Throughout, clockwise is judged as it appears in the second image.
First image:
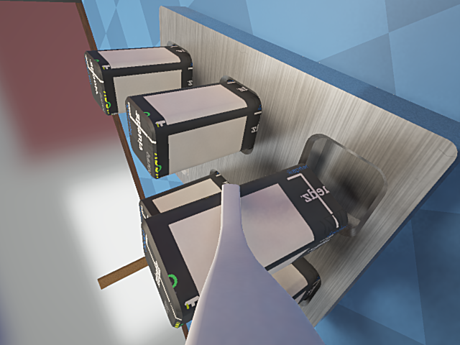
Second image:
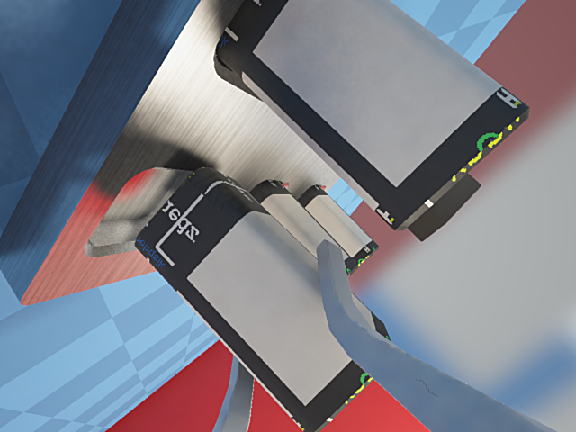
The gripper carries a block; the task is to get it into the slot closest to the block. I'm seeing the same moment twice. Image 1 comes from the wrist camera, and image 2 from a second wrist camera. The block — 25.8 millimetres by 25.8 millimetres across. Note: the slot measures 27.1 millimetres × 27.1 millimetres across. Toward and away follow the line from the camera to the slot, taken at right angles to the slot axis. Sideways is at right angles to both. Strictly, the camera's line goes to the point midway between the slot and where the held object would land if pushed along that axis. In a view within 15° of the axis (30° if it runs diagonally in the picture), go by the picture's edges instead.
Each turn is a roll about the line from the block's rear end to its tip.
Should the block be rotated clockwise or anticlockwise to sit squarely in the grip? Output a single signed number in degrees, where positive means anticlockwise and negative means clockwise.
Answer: +21

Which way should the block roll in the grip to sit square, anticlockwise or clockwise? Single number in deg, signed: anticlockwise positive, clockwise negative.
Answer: +21
